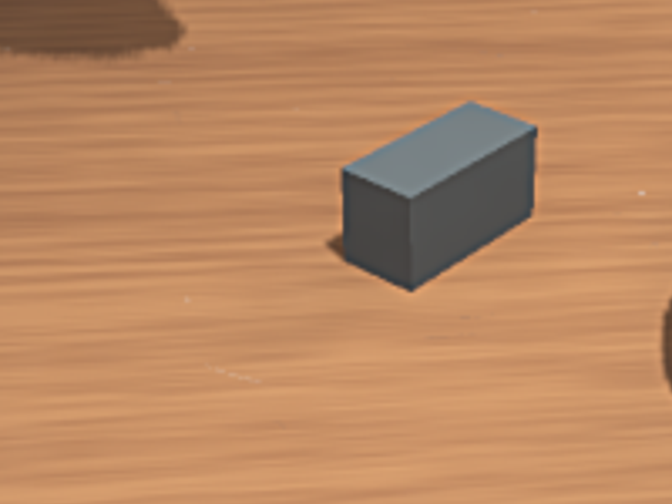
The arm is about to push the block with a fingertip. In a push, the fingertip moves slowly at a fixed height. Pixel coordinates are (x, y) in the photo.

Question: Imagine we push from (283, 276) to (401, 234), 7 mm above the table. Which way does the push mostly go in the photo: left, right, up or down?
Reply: right

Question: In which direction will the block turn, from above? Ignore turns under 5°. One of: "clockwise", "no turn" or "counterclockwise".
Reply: no turn
